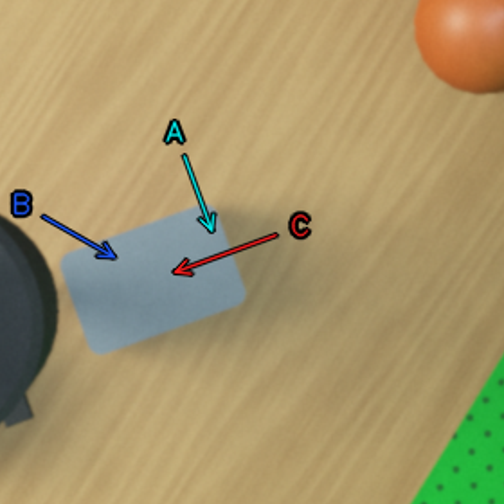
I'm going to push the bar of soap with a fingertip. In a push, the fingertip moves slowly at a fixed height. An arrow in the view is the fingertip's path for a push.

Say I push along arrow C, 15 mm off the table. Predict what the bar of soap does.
It slides along with almost no turn.
